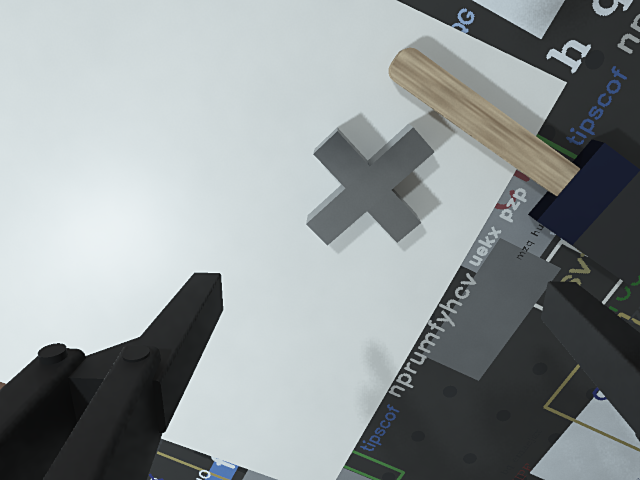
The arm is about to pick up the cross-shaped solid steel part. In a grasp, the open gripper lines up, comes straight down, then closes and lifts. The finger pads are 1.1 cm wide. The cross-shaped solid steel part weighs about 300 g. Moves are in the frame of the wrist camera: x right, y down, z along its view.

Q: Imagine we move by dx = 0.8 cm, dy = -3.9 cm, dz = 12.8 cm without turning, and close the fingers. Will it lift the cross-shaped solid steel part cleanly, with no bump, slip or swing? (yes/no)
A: no

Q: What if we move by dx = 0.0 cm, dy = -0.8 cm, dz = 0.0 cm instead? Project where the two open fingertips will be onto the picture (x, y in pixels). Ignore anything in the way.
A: [221, 260] and [542, 268]

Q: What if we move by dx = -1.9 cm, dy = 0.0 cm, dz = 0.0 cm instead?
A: [149, 292] and [470, 300]

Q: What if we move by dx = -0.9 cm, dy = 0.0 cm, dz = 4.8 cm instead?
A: [223, 278] and [456, 283]
